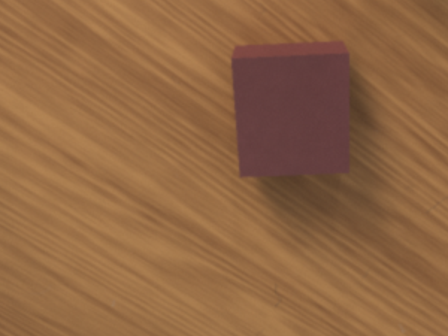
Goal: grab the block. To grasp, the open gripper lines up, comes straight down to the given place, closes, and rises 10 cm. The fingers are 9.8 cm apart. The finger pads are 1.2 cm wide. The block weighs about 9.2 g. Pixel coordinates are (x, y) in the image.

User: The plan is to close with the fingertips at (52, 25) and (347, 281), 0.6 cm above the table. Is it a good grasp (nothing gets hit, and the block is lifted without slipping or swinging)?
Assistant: No
